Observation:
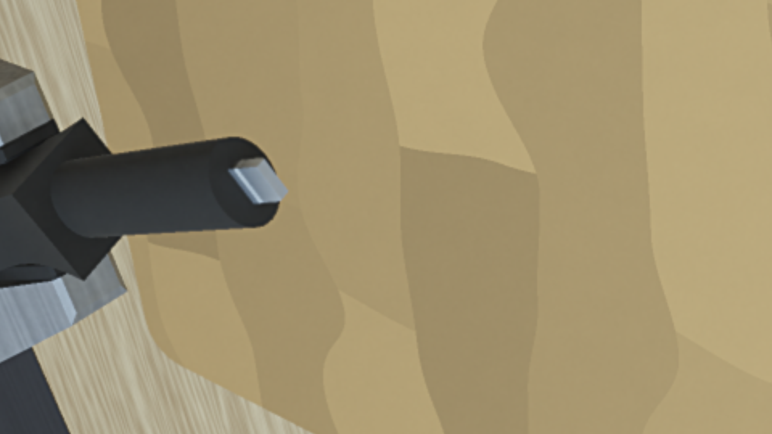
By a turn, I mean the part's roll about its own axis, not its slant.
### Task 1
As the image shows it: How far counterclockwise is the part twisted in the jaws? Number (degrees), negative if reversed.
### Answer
17
